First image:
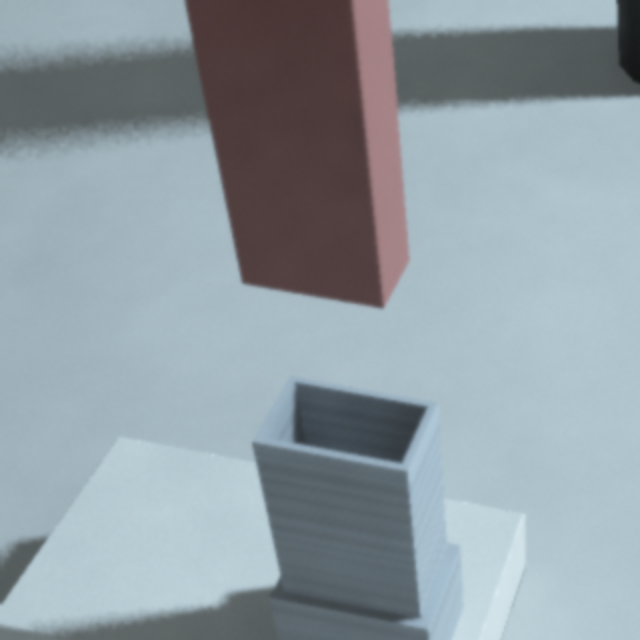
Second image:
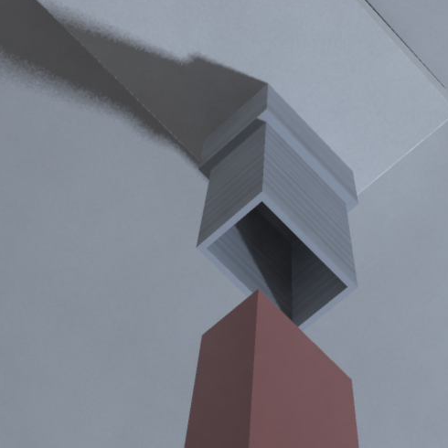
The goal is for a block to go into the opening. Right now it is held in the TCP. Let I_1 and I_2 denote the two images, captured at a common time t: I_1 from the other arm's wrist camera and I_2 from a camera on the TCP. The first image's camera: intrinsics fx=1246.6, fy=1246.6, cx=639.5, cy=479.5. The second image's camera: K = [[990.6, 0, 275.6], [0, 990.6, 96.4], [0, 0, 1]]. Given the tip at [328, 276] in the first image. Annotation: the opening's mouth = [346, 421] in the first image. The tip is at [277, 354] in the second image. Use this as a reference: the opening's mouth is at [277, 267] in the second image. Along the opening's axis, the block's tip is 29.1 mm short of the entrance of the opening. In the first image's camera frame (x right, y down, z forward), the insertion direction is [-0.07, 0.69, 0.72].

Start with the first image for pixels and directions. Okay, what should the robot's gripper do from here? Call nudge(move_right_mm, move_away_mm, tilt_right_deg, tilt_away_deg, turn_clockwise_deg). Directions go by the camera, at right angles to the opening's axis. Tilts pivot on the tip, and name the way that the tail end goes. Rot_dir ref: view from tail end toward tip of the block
nudge(-0.1, -0.2, 0, 0, 0)
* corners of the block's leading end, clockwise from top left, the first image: [277, 246], [402, 268], [380, 308], [251, 286]
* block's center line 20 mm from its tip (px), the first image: [311, 157]
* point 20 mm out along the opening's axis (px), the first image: [334, 326]
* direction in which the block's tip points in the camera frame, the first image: [-0.07, 0.69, 0.72]
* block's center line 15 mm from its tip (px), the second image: [276, 412]
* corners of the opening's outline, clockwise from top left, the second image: [206, 248], [261, 201], [347, 286], [292, 331]
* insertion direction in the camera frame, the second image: [0.01, -0.30, 0.95]
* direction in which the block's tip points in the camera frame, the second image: [0.01, -0.30, 0.95]
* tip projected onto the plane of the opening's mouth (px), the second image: [278, 266]
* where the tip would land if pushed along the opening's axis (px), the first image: [347, 420]
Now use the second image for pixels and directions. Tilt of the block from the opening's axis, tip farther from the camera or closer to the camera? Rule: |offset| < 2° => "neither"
neither
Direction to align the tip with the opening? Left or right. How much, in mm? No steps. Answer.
0.2 mm left
